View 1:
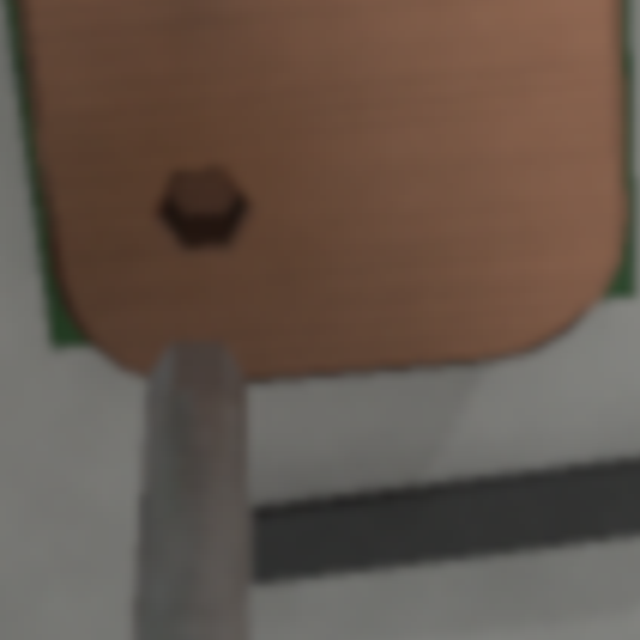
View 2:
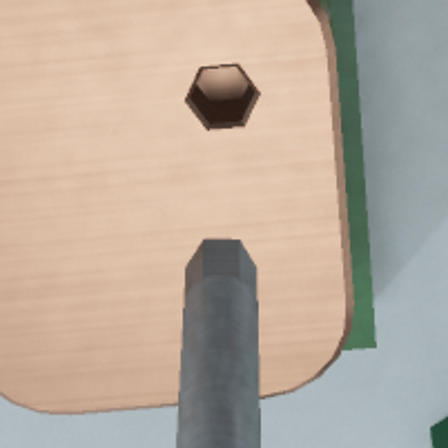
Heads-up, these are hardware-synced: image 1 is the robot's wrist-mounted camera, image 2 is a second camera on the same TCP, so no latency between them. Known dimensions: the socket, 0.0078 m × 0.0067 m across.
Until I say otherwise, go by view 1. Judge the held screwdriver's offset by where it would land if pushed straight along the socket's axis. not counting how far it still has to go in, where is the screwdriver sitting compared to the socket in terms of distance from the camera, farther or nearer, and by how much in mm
nearer, 4 mm
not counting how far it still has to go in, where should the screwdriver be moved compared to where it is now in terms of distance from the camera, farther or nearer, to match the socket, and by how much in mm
farther, 4 mm
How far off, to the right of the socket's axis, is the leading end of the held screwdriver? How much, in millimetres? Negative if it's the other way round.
0
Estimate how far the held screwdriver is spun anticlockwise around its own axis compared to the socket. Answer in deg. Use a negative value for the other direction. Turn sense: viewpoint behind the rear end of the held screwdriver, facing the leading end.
-7
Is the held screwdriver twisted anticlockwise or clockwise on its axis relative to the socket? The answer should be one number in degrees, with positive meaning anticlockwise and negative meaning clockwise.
-7
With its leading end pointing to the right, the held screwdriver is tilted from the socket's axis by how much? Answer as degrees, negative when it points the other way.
0
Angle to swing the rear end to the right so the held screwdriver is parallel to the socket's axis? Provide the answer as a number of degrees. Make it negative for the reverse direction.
0
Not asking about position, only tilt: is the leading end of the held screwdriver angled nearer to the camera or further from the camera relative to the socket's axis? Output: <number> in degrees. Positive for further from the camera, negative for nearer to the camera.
1
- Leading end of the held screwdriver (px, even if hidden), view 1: [197, 378]
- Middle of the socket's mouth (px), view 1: [202, 213]
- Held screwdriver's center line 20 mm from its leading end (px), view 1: [194, 501]
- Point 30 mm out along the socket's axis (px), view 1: [200, 359]
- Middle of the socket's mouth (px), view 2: [222, 97]
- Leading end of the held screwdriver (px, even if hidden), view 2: [221, 265]
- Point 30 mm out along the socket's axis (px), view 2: [220, 191]
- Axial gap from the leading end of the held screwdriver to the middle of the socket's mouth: 41 mm
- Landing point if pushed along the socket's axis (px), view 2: [224, 126]
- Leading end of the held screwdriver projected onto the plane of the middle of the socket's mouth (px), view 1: [200, 173]
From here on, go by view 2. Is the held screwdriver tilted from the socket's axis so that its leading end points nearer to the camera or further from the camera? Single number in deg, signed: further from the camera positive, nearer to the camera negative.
-1
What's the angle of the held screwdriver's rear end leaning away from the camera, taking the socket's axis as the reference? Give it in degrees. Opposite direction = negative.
1
